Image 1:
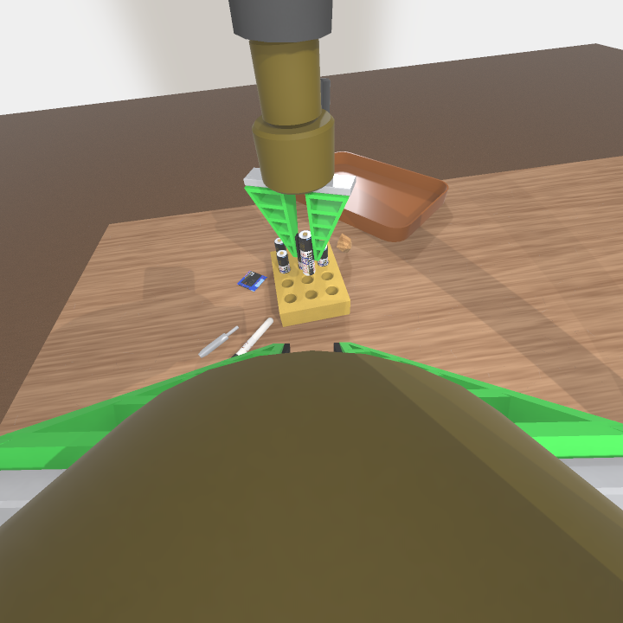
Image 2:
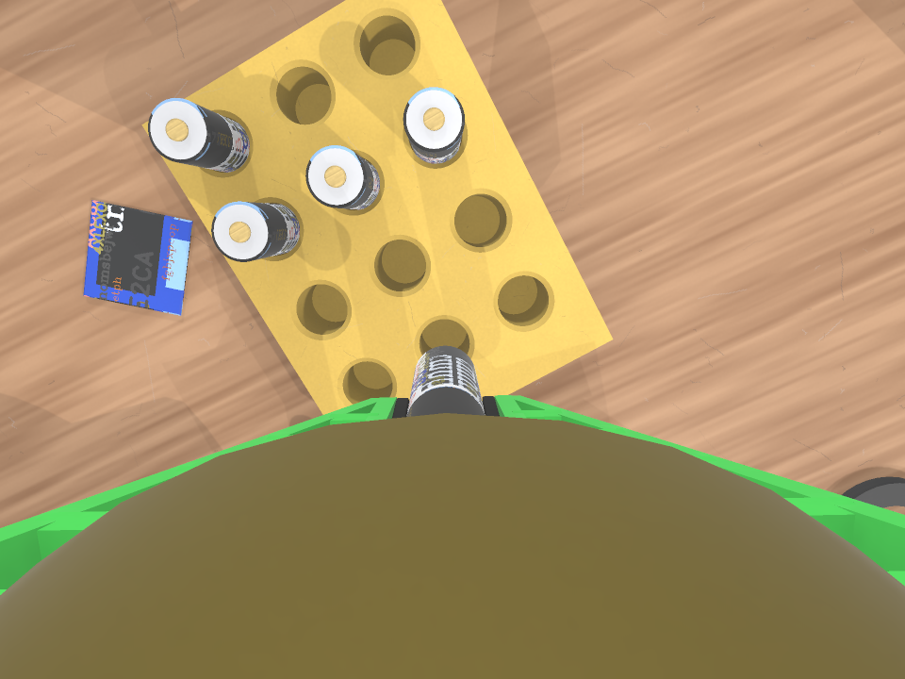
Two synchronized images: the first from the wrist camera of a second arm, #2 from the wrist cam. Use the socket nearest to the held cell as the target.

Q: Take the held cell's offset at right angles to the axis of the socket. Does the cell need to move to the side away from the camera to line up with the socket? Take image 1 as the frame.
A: No
